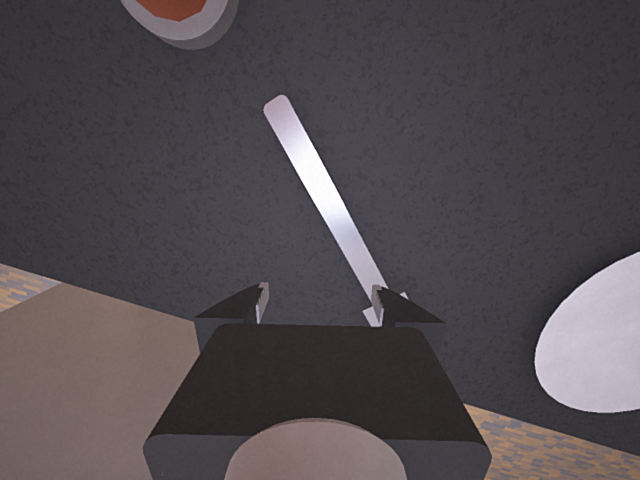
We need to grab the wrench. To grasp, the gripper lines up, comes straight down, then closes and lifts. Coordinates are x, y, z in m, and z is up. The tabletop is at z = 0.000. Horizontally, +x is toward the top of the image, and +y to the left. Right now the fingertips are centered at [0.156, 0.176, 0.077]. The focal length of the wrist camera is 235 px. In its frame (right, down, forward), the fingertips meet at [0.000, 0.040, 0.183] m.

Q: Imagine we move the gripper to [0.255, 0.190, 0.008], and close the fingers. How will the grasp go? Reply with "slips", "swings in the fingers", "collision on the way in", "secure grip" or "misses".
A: swings in the fingers

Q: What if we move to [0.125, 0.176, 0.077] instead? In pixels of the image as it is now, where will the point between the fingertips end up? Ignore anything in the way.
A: [320, 323]

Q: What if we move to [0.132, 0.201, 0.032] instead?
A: [295, 287]

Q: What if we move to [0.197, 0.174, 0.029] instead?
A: [322, 223]

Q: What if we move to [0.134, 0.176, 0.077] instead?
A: [320, 314]
